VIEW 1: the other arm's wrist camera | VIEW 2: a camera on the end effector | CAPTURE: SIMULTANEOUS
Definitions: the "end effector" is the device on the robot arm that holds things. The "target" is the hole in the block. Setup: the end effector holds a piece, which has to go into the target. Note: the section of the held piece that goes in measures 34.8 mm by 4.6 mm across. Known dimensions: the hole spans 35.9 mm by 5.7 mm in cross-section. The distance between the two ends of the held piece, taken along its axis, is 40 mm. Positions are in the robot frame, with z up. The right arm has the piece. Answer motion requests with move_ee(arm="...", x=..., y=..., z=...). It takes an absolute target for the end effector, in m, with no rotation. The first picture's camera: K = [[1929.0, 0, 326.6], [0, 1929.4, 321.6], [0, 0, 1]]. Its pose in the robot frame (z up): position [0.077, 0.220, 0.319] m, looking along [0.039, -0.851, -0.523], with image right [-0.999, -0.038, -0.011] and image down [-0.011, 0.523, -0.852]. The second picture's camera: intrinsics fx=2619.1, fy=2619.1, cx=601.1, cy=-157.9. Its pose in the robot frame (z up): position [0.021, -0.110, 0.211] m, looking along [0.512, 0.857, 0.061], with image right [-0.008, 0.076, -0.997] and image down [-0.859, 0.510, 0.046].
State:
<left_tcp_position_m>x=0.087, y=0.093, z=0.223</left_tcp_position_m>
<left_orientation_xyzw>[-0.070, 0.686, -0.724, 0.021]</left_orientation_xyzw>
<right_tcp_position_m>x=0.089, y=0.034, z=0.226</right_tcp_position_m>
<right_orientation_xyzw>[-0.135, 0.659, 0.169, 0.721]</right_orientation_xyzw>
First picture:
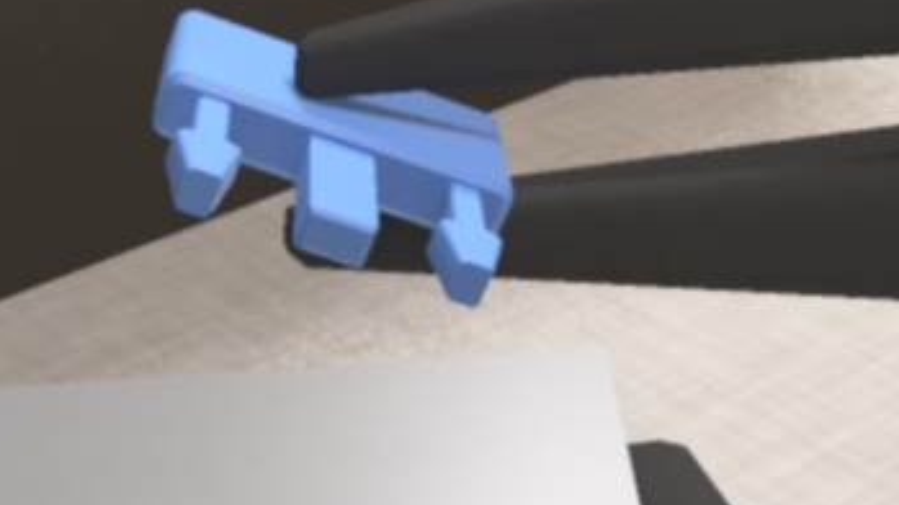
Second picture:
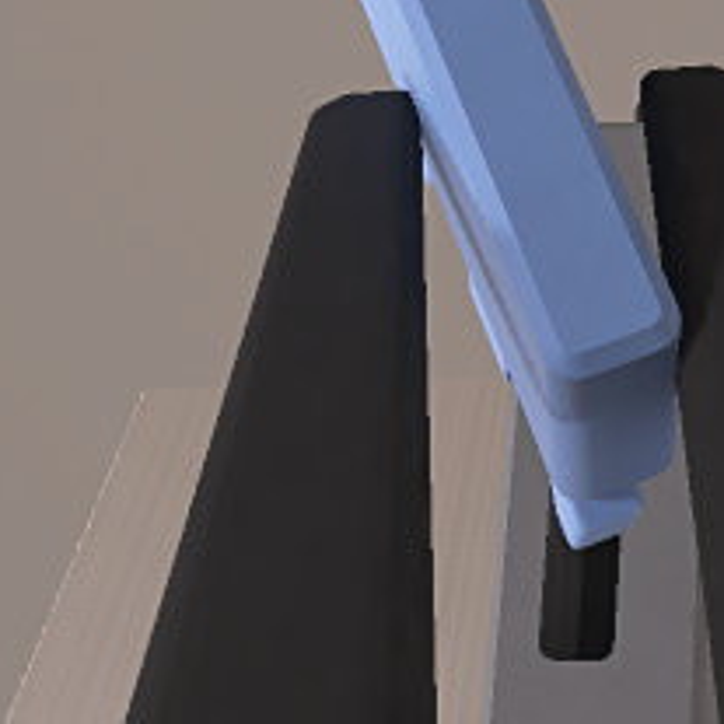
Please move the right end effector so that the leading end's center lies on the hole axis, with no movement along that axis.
move_ee(arm="right", x=0.092, y=0.034, z=0.225)

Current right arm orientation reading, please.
[-0.135, 0.659, 0.169, 0.721]
